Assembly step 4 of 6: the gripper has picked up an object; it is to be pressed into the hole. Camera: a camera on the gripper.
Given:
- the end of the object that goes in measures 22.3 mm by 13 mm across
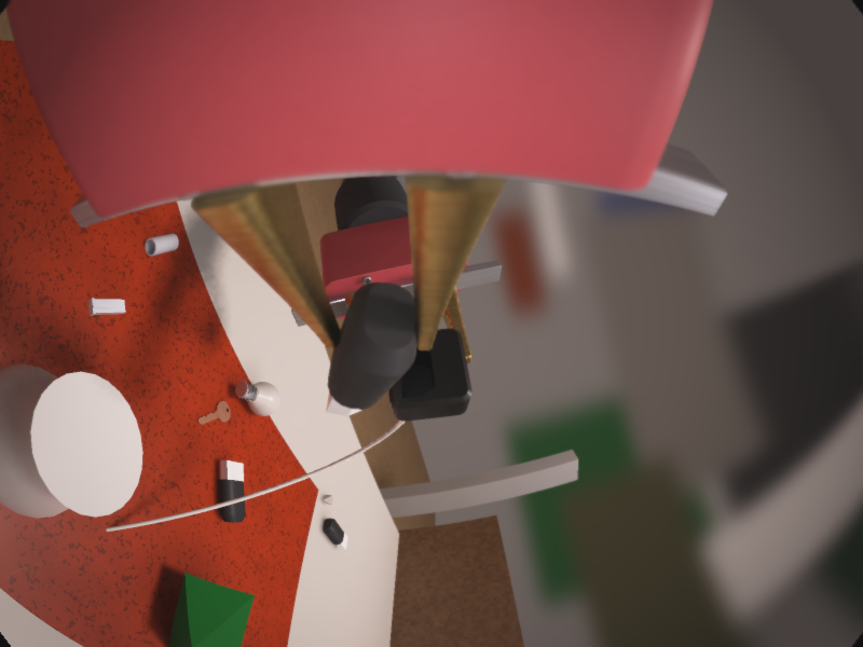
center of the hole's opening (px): (416, 370)
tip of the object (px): (347, 386)
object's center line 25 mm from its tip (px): (362, 361)
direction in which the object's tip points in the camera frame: [-0.40, 0.48, 0.78]
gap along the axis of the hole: 13.5 mm
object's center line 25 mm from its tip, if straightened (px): (329, 354)
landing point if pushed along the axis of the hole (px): (354, 399)
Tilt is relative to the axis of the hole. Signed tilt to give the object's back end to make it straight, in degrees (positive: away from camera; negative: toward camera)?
+10°
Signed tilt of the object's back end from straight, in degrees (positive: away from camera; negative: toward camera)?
-10°
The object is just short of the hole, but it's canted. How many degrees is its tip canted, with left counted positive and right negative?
+21°
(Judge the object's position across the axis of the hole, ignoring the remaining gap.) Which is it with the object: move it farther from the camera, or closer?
Move it farther from the camera, 4.6 mm.
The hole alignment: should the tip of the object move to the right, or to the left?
right
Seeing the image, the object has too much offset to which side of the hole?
The left
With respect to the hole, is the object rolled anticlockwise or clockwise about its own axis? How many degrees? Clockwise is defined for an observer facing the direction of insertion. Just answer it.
8° clockwise
